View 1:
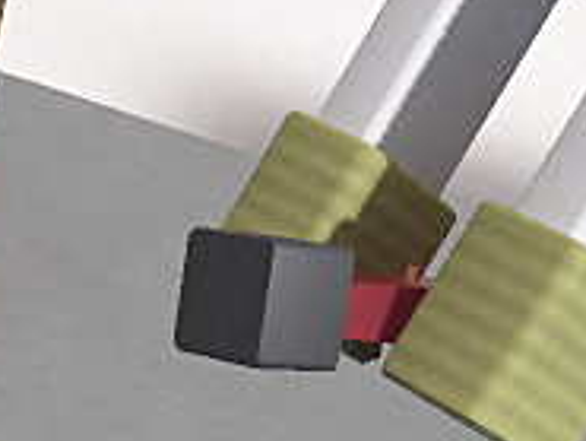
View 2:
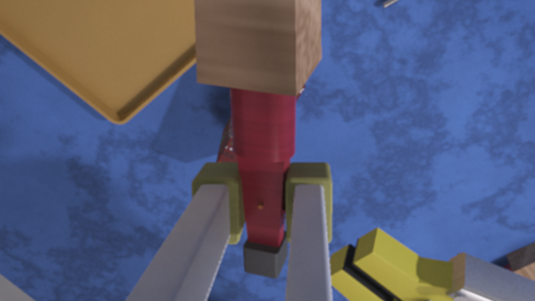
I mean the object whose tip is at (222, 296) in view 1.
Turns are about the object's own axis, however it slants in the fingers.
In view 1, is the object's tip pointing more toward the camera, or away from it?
Toward

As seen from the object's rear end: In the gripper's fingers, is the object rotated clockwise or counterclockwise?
Clockwise

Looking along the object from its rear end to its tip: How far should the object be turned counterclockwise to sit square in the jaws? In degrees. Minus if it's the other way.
15

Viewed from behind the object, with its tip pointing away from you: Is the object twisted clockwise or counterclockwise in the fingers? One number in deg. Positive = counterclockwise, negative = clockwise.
-15

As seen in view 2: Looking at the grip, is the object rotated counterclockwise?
No
